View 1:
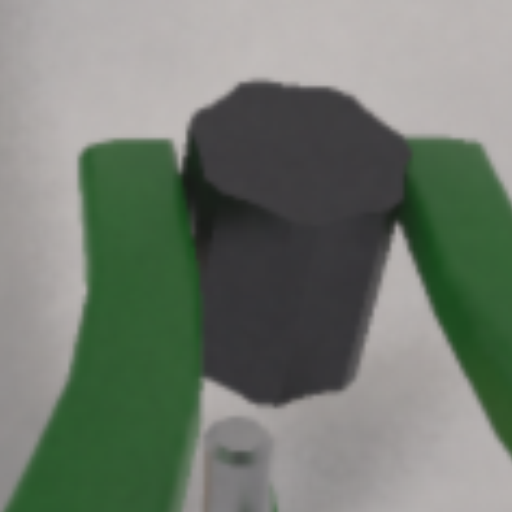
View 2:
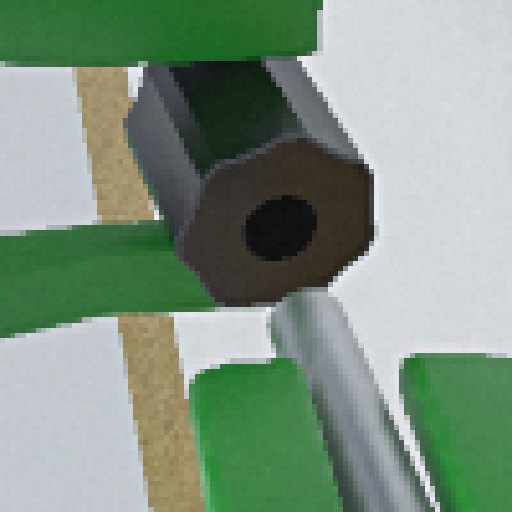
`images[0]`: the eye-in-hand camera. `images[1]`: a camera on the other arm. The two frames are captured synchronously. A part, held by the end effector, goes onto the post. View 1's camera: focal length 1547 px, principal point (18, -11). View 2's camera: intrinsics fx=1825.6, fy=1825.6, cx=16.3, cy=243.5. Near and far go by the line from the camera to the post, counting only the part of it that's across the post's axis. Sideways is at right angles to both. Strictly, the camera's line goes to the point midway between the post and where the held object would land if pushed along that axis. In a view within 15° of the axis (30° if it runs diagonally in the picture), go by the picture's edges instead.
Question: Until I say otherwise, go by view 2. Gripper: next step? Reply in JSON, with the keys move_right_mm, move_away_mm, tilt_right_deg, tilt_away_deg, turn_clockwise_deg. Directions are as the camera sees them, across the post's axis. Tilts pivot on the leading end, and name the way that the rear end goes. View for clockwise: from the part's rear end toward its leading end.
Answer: {"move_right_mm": -0.9, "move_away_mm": 1.5, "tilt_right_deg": 3, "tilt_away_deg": 8, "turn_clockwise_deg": 0}
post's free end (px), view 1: (238, 433)
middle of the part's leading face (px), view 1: (262, 328)
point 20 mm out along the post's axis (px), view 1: (244, 241)
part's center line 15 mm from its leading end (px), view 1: (292, 187)
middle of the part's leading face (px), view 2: (280, 228)
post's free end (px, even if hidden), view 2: (304, 317)
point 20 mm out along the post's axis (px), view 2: (254, 197)
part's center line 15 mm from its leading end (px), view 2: (229, 133)
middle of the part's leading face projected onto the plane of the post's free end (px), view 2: (309, 297)
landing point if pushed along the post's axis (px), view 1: (258, 430)
